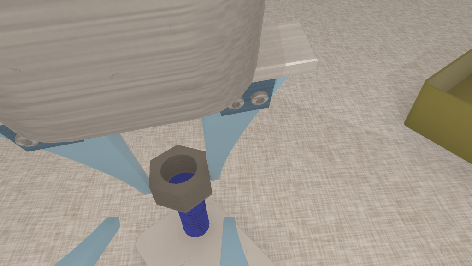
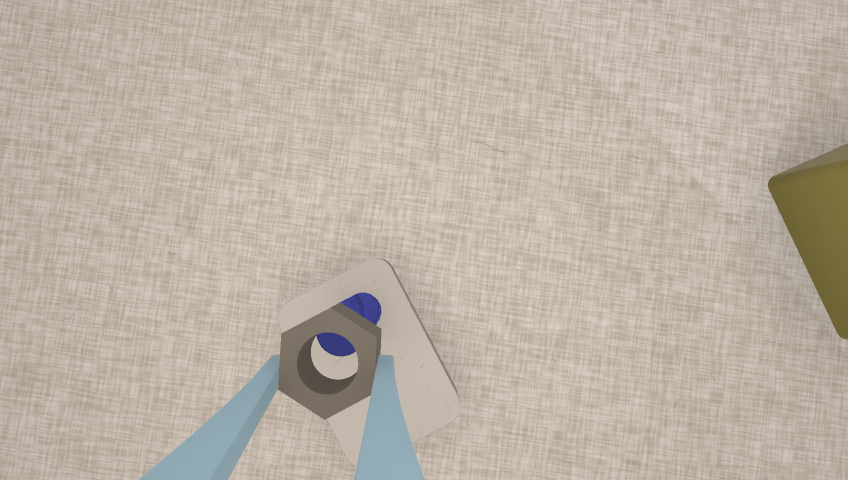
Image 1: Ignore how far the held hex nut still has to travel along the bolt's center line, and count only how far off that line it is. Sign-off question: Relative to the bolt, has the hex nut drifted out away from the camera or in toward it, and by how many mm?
In toward the camera, 7.3 mm
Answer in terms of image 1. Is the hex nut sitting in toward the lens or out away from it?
in
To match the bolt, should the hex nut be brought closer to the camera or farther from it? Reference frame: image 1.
Farther
